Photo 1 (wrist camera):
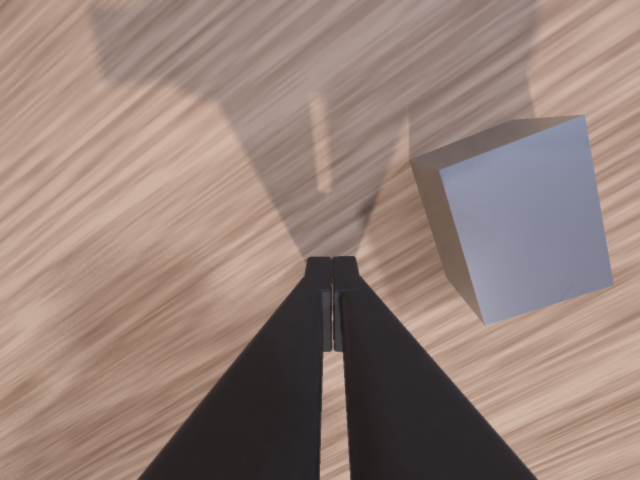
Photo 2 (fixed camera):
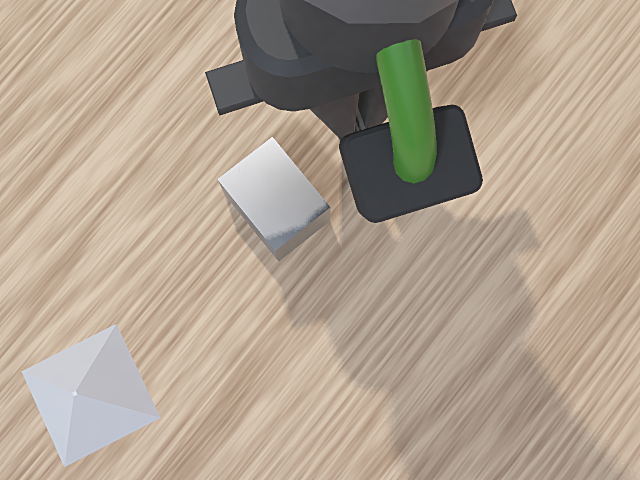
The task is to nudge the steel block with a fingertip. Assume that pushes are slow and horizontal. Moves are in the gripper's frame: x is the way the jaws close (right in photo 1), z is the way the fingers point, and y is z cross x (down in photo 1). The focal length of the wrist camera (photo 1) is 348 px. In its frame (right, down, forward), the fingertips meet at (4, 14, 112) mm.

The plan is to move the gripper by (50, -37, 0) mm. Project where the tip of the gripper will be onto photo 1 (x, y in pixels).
(506, 162)

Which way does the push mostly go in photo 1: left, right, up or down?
right

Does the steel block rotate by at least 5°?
Yes.
